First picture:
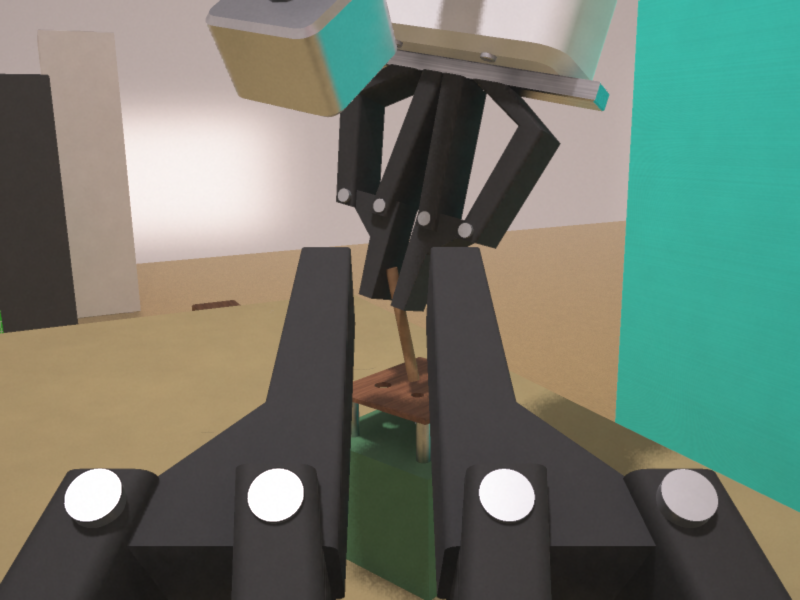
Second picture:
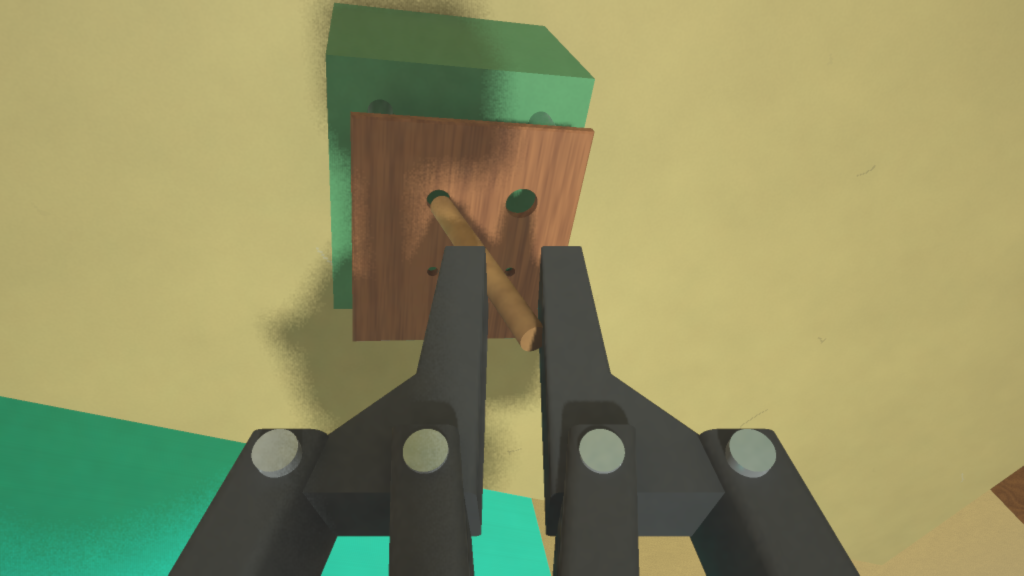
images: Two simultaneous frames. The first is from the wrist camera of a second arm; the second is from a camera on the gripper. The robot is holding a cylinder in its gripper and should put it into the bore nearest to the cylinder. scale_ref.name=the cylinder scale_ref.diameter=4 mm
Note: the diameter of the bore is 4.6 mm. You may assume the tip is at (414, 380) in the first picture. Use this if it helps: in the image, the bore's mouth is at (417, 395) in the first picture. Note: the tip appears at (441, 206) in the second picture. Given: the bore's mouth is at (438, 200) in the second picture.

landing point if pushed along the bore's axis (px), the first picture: (414, 397)
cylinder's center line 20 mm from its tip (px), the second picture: (480, 262)
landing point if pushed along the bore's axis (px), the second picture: (437, 190)

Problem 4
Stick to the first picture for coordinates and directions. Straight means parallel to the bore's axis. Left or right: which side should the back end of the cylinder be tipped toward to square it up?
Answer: Right
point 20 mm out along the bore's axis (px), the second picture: (450, 258)
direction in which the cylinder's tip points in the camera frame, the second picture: [-0.40, -0.54, 0.74]
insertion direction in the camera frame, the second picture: [-0.20, -0.59, 0.78]

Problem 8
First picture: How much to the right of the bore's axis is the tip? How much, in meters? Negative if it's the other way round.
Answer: -0.0012

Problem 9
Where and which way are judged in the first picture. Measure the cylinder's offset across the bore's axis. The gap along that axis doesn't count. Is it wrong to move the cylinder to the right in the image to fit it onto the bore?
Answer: No

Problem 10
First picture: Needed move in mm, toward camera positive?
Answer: -1.9 mm

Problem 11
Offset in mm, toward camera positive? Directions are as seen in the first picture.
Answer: 1.9 mm
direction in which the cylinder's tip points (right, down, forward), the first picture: [0.20, 0.97, 0.12]
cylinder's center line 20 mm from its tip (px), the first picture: (402, 324)
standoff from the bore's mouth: 0.0062 m

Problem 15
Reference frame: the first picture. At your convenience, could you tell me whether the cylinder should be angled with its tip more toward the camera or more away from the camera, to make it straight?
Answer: Away

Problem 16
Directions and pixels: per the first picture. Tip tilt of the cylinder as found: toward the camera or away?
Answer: As found, the tip is tilted 6° toward the camera.
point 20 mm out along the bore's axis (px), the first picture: (417, 340)
